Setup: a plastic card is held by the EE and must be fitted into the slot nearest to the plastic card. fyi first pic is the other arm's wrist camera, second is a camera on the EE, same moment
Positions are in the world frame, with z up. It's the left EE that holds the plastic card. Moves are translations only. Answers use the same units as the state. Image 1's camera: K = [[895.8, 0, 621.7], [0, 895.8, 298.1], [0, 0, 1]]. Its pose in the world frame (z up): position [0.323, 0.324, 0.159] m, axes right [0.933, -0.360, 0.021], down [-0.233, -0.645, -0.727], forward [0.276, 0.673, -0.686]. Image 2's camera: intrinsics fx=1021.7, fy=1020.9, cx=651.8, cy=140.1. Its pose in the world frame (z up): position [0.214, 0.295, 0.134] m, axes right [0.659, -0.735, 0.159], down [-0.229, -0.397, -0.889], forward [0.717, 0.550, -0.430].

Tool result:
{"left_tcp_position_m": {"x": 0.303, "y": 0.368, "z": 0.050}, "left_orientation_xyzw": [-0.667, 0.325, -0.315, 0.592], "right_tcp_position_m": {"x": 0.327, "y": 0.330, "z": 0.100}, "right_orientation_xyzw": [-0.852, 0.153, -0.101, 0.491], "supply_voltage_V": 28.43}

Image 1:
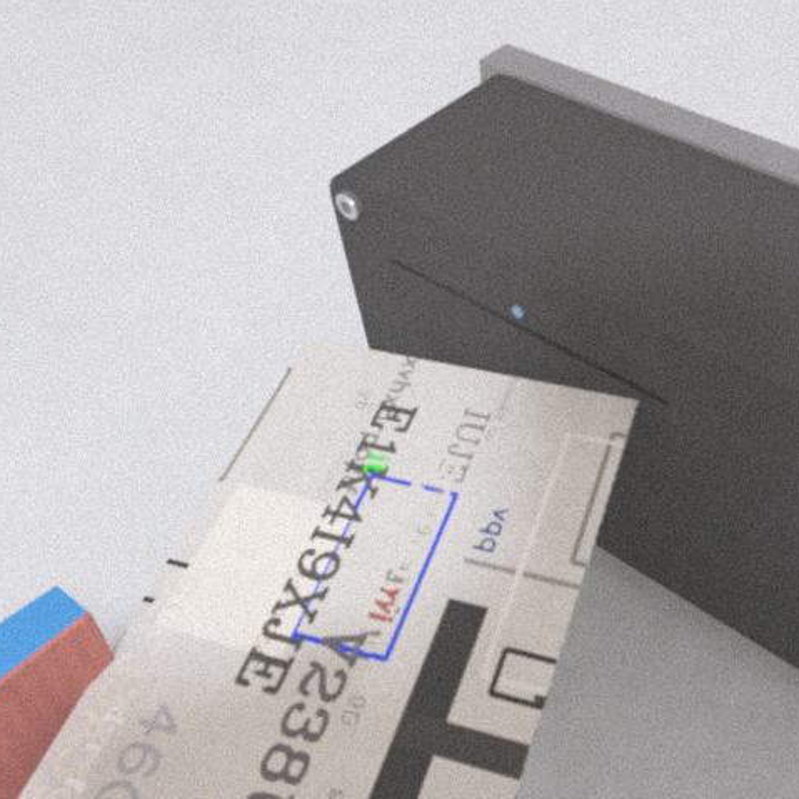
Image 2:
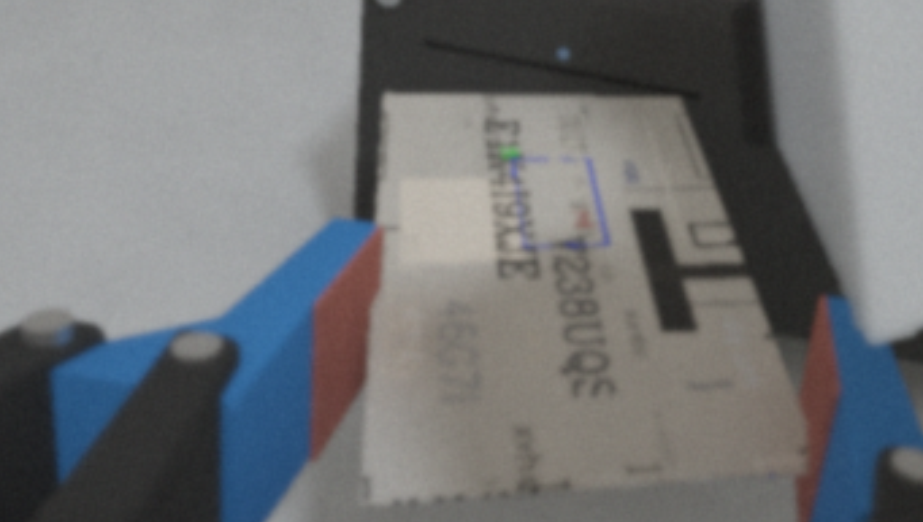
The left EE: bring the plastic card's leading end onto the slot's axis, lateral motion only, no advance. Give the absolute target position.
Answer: {"x": 0.304, "y": 0.366, "z": 0.052}
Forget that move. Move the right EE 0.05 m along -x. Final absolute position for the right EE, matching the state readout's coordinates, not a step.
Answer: {"x": 0.277, "y": 0.330, "z": 0.100}
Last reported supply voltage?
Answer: 28.43 V
